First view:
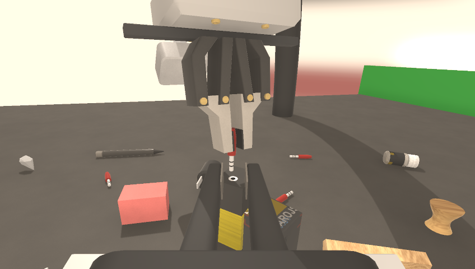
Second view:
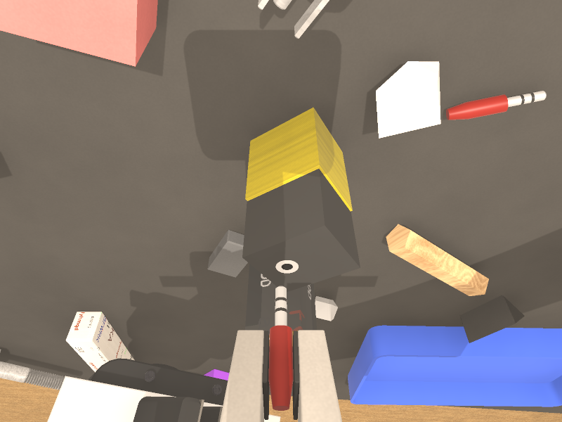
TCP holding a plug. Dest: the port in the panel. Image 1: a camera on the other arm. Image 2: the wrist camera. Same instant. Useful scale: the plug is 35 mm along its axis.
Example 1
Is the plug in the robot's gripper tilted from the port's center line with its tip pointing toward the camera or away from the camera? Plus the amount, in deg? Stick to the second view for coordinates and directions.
0.0°

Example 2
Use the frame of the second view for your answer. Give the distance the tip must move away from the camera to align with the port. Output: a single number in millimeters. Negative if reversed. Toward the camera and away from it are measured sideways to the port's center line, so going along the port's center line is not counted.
0

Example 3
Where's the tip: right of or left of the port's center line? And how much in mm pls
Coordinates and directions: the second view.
2 mm left

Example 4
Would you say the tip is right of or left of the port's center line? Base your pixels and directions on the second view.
left

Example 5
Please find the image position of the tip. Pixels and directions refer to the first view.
(231, 170)

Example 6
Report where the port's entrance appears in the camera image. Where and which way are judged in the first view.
(233, 178)

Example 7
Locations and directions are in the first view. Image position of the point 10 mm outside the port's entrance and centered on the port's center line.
(233, 167)

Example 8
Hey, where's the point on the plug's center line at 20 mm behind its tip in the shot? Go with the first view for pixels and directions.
(231, 147)

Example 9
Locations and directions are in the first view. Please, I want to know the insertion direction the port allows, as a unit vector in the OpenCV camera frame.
[-0.02, 0.94, 0.35]

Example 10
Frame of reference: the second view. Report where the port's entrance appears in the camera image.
(287, 266)

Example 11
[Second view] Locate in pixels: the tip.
(281, 287)

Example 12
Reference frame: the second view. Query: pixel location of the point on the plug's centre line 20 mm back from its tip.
(281, 350)

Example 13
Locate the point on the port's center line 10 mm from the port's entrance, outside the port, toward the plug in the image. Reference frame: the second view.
(287, 293)

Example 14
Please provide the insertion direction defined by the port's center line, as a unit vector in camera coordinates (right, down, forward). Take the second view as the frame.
[0.00, -0.73, 0.68]

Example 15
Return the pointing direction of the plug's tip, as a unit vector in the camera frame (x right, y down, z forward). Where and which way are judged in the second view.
[0.00, -0.73, 0.68]

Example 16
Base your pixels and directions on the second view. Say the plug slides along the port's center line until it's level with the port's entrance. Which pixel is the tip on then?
(281, 267)

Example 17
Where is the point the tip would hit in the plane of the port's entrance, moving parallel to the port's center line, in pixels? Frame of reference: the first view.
(231, 179)

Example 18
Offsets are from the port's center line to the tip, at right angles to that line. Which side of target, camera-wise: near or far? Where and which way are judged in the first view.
Near.

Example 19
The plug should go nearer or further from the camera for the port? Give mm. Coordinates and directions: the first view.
Further, 1 mm.
